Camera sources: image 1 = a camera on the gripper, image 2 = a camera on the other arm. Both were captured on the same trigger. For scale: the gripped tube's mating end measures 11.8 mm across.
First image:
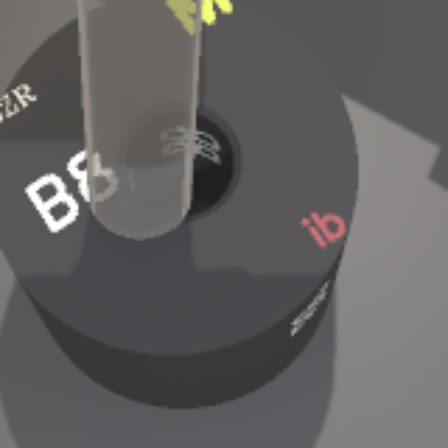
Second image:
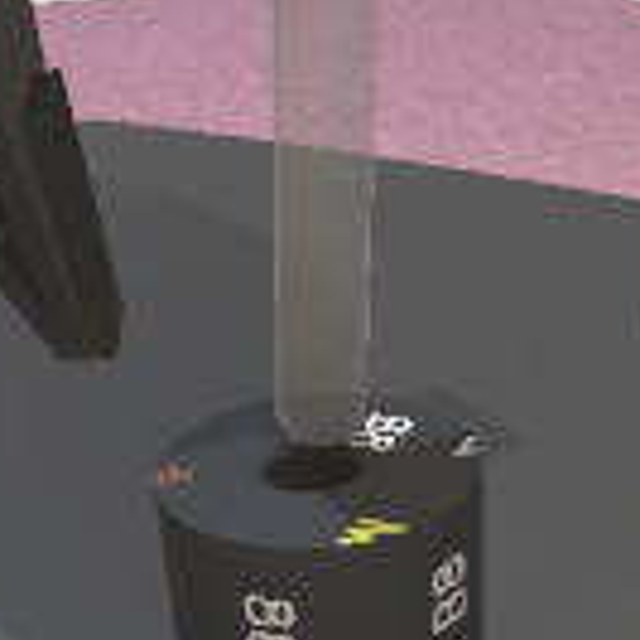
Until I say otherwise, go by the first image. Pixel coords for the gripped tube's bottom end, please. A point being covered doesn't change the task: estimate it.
(140, 196)
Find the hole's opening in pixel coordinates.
(179, 160)
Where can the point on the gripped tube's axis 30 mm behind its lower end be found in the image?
(140, 43)
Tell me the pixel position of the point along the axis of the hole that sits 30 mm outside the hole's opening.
(169, 70)
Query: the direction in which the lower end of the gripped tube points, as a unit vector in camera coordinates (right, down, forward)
[0.00, 0.64, 0.77]
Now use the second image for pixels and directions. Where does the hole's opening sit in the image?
(311, 465)
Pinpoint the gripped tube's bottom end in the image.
(321, 420)
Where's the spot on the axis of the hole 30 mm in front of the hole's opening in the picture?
(296, 248)
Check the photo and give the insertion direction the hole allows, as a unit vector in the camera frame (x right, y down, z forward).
[0.04, 0.89, 0.45]
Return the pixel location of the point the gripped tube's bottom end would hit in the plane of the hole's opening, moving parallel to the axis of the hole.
(322, 442)
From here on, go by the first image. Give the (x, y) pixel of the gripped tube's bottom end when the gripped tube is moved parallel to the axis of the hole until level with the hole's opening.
(141, 204)
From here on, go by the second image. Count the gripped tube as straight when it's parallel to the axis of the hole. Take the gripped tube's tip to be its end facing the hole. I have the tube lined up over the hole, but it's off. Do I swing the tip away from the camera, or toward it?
Toward the camera.
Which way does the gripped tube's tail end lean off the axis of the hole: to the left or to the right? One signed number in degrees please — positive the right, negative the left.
3
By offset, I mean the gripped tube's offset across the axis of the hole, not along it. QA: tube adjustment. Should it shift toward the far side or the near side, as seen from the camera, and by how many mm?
Near side, 6.6 mm
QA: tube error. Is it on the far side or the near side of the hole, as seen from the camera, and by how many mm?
Far side, 6.6 mm
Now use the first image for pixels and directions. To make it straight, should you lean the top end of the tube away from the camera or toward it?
toward
